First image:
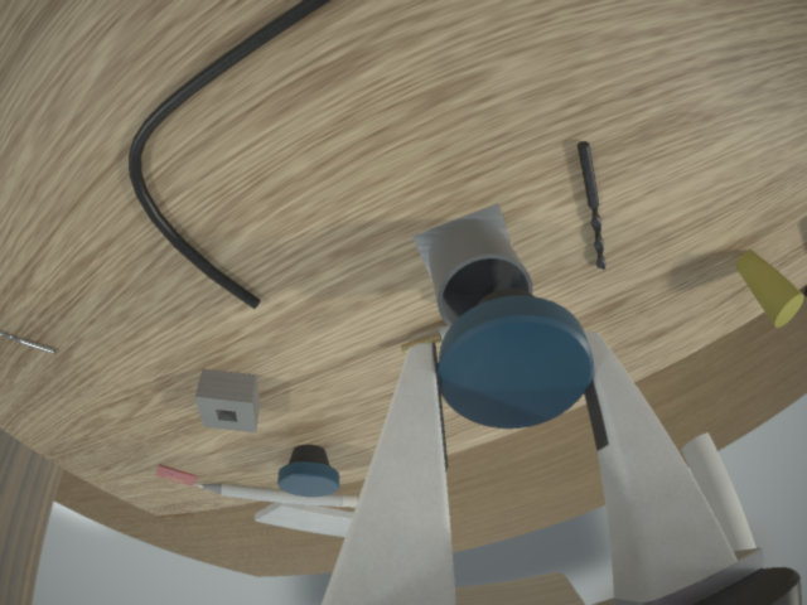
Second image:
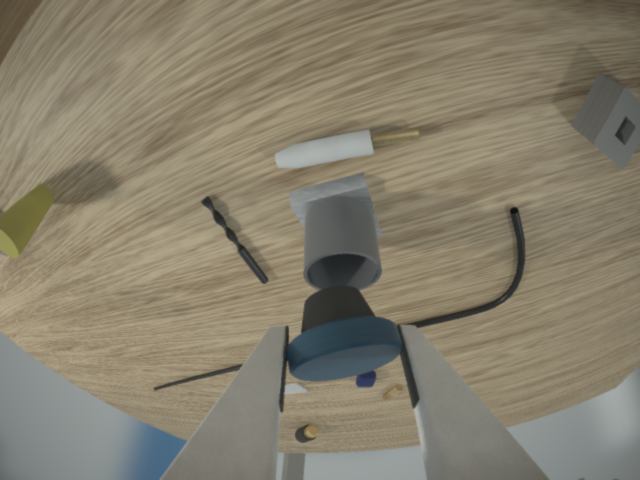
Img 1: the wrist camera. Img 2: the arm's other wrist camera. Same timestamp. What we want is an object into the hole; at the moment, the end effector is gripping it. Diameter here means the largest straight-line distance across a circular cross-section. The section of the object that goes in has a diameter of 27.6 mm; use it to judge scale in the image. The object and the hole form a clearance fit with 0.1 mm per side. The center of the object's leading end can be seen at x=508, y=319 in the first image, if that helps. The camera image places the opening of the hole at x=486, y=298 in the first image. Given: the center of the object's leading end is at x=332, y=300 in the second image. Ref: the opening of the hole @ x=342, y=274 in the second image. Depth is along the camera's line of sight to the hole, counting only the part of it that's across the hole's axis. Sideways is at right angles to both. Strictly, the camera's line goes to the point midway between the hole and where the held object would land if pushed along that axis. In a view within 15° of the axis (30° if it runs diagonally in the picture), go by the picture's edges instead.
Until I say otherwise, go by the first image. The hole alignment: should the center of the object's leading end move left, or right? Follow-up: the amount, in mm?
left, 3.8 mm
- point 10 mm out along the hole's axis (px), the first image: x=493, y=317
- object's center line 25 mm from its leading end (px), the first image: x=516, y=382
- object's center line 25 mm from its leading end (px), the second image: x=347, y=365
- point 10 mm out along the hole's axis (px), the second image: x=344, y=297
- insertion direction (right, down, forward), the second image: [0.01, -0.79, 0.61]
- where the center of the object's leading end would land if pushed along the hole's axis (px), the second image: x=331, y=274
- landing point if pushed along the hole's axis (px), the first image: x=499, y=297

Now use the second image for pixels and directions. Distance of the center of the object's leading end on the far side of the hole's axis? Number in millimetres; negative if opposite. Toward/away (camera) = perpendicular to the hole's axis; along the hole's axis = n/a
-0.5

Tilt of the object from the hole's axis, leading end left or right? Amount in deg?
left, 10°

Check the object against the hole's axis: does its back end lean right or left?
right
